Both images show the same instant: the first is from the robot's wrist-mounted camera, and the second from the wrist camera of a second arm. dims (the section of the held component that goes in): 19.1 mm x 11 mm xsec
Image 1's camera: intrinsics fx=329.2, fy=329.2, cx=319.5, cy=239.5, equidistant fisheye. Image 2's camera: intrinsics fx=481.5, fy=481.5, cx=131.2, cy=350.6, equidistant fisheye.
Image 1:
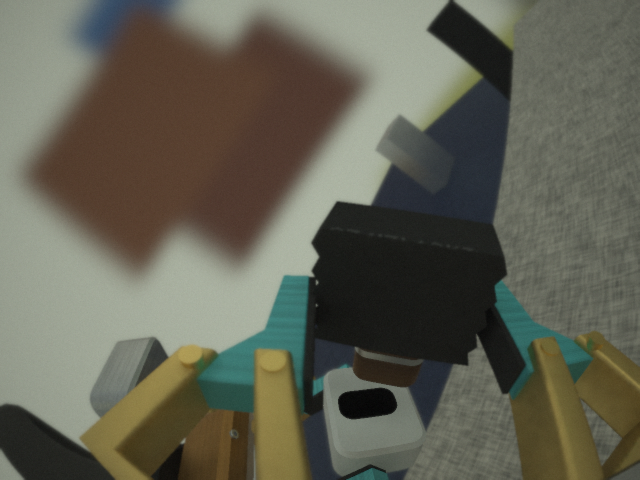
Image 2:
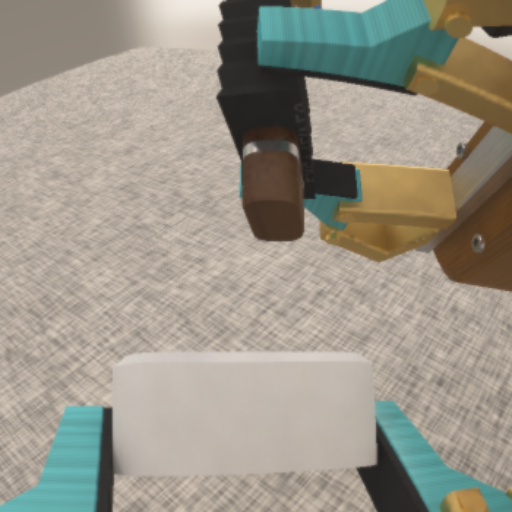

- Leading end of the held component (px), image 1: [385, 370]
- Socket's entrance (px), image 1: [367, 403]
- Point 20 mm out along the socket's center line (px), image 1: [373, 366]
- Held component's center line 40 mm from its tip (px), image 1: [409, 256]
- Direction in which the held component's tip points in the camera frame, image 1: [-0.01, 0.86, 0.50]
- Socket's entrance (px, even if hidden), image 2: [235, 365]
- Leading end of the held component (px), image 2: [274, 222]
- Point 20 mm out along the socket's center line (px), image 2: [229, 258]
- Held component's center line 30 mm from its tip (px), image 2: [272, 105]
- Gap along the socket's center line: 28.2 mm
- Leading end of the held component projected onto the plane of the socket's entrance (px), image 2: [286, 365]
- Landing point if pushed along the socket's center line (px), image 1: [374, 423]
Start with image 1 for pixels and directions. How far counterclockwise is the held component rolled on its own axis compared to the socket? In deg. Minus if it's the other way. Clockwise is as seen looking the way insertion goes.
-23
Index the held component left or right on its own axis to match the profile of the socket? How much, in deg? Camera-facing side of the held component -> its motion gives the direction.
Right, 23°
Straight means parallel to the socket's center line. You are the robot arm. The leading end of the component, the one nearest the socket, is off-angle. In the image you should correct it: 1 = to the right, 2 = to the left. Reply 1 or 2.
1
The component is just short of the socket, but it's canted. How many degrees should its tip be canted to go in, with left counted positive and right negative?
-2°
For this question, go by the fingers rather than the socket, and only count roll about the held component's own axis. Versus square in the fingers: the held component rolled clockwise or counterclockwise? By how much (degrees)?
Clockwise, 16°
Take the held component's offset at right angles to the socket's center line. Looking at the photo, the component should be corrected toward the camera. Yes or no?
No
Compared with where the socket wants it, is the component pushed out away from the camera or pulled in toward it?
Pulled in
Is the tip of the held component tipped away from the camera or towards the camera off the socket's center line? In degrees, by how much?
Away, 6°
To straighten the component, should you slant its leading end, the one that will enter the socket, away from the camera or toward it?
toward
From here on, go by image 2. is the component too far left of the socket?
no
